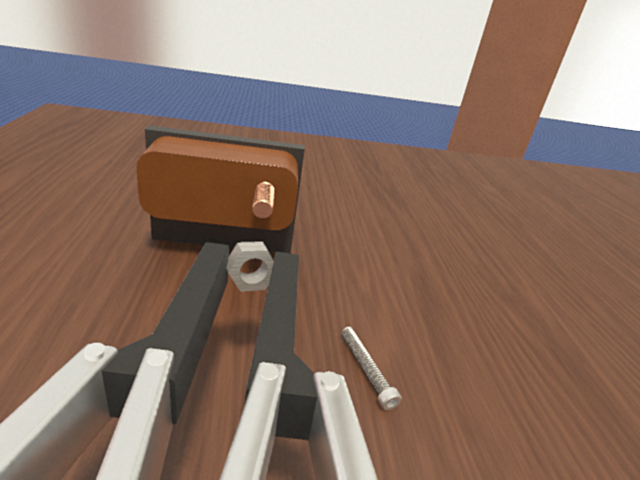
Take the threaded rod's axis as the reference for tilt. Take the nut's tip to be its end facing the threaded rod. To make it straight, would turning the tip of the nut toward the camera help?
Yes
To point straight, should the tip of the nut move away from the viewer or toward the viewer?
toward
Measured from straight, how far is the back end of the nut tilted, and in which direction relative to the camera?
11.5°, toward the camera
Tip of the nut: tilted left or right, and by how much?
Left by 15.1°
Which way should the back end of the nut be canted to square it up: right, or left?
It should be canted left.
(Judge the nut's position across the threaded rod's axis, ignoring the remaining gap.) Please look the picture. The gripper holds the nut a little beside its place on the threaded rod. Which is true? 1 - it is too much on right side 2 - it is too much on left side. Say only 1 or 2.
2
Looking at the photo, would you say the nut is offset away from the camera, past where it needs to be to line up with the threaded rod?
No
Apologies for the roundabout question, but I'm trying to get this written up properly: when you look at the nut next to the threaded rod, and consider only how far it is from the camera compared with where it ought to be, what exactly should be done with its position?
Move it farther from the camera
